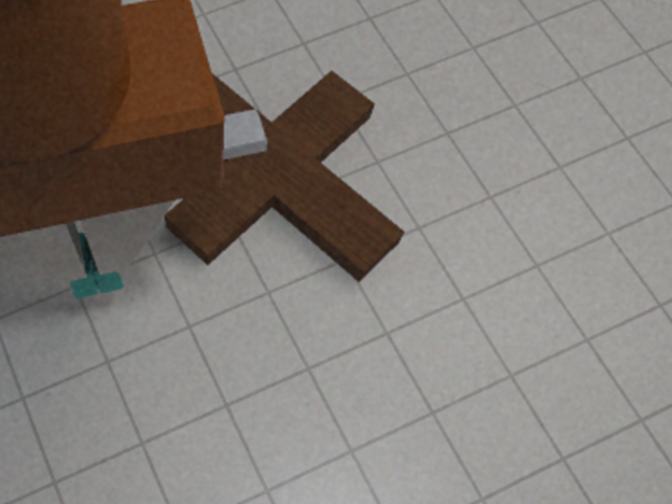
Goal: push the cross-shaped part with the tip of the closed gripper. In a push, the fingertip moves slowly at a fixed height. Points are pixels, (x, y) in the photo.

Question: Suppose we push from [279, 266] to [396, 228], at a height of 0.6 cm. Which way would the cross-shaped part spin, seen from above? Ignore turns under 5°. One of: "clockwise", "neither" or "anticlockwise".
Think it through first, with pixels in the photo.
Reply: In the photo, it goes mostly right.
The center of mass is at [271, 164].
The push's line passes below the center of mass.
Pushing right, below the center of mass, turns it counterclockwise.
Answer: anticlockwise
